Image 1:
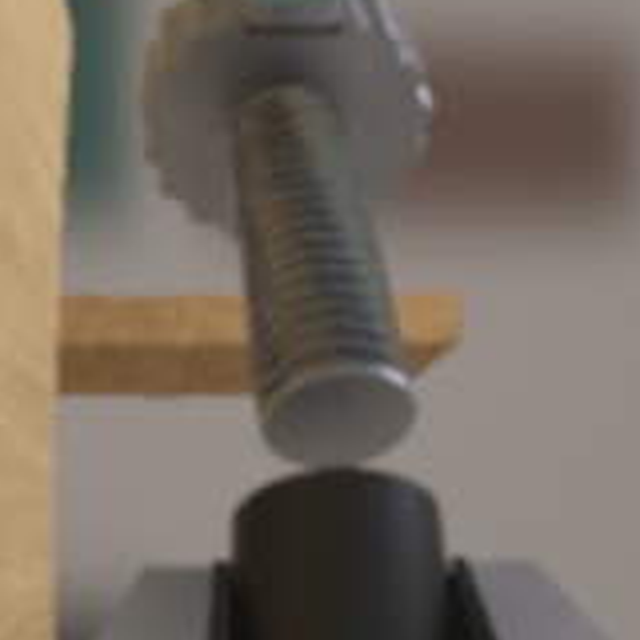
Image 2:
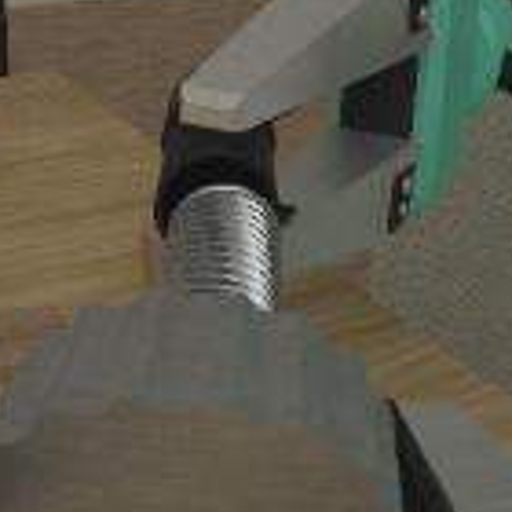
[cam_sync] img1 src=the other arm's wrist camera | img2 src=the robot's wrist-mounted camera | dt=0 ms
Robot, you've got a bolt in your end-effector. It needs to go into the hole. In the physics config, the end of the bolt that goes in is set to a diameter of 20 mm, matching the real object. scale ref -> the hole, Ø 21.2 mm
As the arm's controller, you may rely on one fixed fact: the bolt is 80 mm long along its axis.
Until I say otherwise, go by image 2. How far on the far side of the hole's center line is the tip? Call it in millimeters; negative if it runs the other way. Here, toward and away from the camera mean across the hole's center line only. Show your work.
Image 2: tip at [224, 232], hole at [216, 211]
Image 1: tip at [339, 424], hole at [335, 521]
Let g be the gap along the axis, d the offset away from image 2's camera, and s the offset to the right in image 2
s ≈ 1.6 mm
In image 2 it looks 3.8 mm out along the axis: 0.36 g + 0.93 d - 0.01 s = 3.8
In image 1 it looks 11.6 mm out along the axis: 0.87 g + 0.07 d + 0.5 s = 11.6
Solving: g = 12.5 mm, d = -0.7 mm
Answer: -0.7

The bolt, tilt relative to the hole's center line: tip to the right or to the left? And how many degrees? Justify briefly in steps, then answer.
Tip at [224, 232]
50 mm back along its center line: [200, 407]
If it were straight, that would be at [221, 384]
The difference has a component of 20.4 px to the left
At about 7.87 px/mm, that's 20.4 / 7.87 = 2.6 mm
Its rear end leans asin(2.6 / 50) = 3° that way, so its tip points to the right
Answer: Right, 3 deg

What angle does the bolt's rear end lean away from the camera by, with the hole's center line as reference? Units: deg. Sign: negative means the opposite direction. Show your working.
If it were straight, the bolt would be seen about 23° from end-on
It's seen about 27° from end-on
Its rear end leans 27 - 23 = 4° further from the camera, so its tip points nearer to the camera
Answer: 4
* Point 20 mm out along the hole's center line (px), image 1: [328, 383]
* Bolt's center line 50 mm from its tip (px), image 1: [295, 171]
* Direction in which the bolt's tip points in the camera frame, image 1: [0.06, 0.63, -0.78]
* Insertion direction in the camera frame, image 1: [-0.01, 0.66, -0.75]
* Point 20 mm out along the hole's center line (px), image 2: [215, 254]
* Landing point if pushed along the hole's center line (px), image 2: [225, 207]
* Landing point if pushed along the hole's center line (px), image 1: [344, 514]

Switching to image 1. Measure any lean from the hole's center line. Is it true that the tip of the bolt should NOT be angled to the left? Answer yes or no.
no

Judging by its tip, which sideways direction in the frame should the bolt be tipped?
Left
